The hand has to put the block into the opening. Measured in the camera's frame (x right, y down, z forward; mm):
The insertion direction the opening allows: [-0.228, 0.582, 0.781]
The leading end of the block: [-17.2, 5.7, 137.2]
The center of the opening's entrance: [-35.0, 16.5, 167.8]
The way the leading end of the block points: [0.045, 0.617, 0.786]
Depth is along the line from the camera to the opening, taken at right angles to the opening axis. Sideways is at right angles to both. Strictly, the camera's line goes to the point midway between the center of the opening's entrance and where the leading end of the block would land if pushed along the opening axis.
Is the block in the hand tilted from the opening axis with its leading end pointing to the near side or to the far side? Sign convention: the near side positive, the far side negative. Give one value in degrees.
1
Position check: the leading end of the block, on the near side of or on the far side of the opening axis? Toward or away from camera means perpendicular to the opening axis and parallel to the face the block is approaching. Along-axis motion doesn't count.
near side
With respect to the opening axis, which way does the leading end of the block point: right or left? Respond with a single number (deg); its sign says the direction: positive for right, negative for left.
16
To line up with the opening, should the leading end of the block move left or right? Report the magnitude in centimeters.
1.1 cm left
